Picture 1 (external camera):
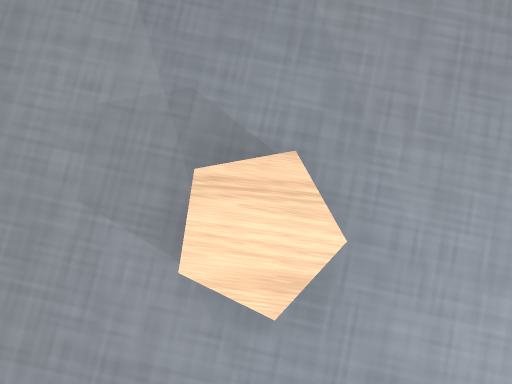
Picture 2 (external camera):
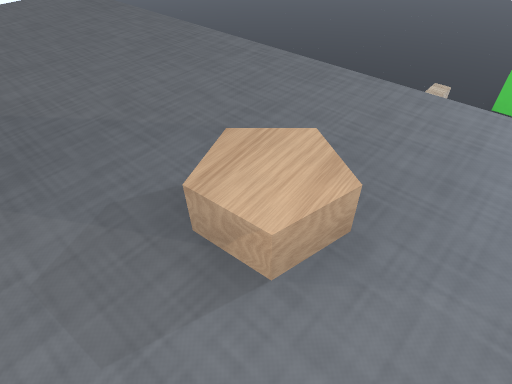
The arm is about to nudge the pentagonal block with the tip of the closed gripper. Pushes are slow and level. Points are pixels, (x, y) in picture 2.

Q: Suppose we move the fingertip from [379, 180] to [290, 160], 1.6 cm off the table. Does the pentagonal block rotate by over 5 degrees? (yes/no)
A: yes
